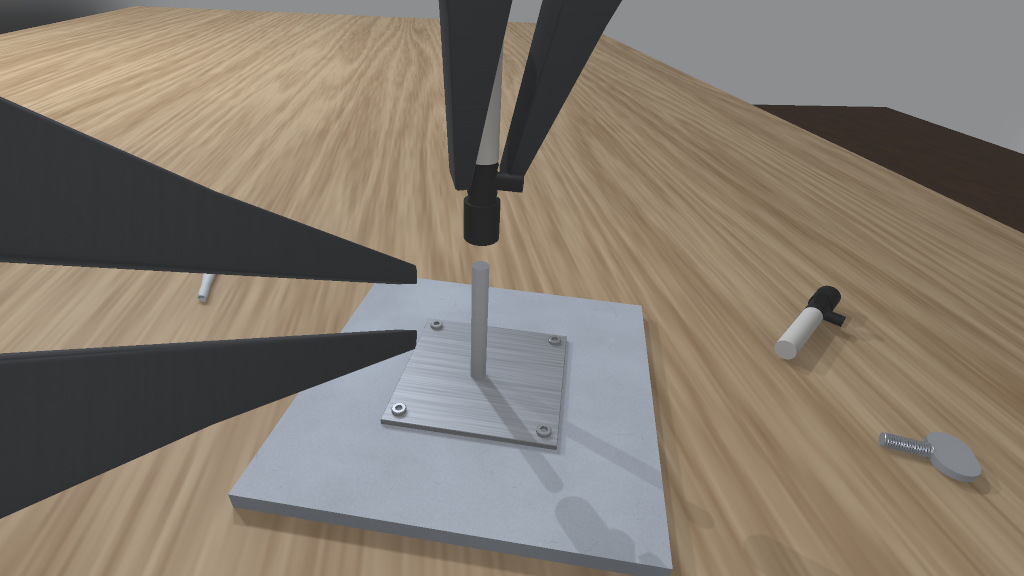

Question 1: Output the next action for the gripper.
It's lined up and straight, so slide it straight on.
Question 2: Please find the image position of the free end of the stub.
(480, 265)
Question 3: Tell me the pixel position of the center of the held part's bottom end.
(481, 238)
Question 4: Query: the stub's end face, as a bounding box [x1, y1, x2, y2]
[471, 261, 489, 269]
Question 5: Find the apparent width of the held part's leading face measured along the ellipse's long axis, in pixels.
35
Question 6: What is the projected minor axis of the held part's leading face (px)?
16
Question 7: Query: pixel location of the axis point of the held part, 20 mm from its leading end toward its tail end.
(482, 184)
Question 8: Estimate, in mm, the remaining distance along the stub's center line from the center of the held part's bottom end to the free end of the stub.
11.3 mm
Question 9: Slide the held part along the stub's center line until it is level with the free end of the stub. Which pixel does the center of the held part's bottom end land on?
(480, 265)
